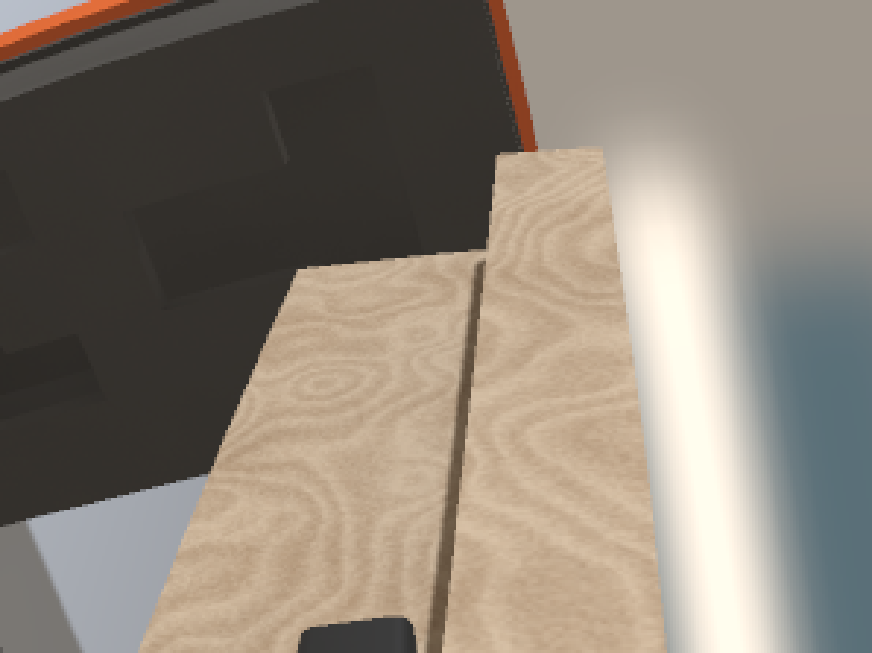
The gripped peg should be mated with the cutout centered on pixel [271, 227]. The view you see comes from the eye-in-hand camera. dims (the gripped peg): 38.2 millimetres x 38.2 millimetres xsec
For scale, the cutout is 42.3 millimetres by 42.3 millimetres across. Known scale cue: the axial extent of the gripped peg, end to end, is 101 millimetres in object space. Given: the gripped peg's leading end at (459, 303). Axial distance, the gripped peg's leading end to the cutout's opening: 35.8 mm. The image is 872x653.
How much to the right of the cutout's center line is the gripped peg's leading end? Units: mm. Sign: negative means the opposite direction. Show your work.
Tip at (459, 303), cutout at (271, 227)
Gap along the axis ≈ 35.8 mm
Pushed straight in, it lands at (457, 209)
Its miss has a component of 180.7 px to the right
Scale that way ≈ 6.71 px/mm
Offset = 180.7 / 6.71 = 26.9 mm
So: 26.9

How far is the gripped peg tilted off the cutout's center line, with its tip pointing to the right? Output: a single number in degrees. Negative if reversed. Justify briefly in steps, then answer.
Tip at (459, 303)
50 mm back along its center line: (426, 523)
If it were straight, that would be at (460, 526)
The difference has a component of 33.7 px to the left
At about 10.96 px/mm, that's 33.7 / 10.96 = 3.1 mm
Its rear end leans asin(3.1 / 50) = 4° that way, so its tip points to the right
So: 4

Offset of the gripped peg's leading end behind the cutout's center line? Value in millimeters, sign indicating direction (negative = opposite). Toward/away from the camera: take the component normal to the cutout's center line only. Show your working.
Tip at (459, 303), cutout at (271, 227)
Gap along the axis ≈ 35.8 mm
Pushed straight in, it lands at (457, 209)
Its miss has a component of 48.4 px toward the viewer
Scale that way ≈ 6.06 px/mm
Offset = 48.4 / 6.06 = 8.0 mm
So: -8.0

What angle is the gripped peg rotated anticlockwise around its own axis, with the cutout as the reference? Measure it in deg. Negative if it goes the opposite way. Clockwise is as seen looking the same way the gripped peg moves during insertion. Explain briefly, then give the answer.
Across its tip, its midline runs from (308, 319) to (613, 292)
Matched to the cutout, that would run from (312, 331) to (612, 279)
So it's rolled about 5° clockwise
So: -5
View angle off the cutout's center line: 22 degrees
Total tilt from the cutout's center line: 4 degrees
